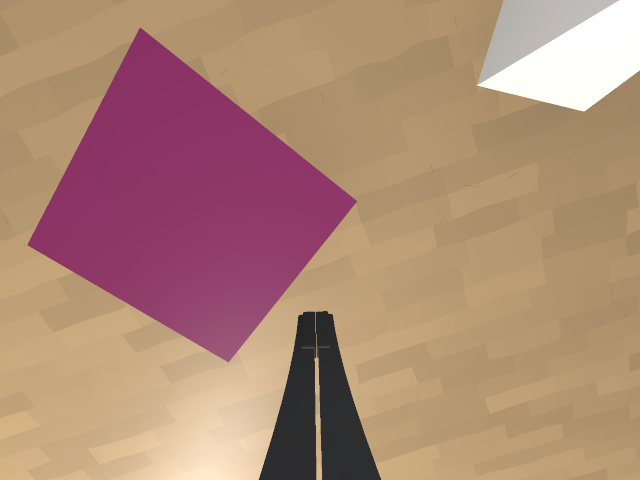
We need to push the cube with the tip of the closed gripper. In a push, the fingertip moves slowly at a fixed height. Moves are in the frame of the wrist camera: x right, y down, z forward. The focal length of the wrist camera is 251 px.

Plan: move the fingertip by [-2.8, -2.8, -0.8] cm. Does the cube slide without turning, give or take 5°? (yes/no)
no

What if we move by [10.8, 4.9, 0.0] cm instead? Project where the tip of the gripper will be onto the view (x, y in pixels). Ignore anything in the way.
[553, 425]

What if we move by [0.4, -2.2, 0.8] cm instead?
[325, 267]
